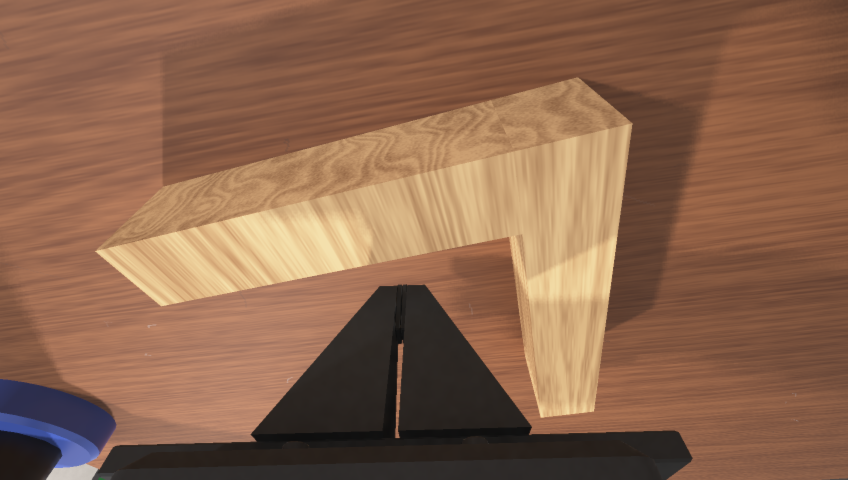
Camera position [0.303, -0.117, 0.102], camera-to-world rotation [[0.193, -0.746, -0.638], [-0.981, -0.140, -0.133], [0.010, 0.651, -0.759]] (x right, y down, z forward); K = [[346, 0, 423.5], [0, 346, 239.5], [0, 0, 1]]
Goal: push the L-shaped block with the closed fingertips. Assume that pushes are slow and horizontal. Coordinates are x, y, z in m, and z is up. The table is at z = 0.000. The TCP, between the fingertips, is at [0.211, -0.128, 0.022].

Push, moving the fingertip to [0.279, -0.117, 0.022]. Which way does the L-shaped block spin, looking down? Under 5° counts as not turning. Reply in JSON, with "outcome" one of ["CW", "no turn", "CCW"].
{"outcome": "CW"}
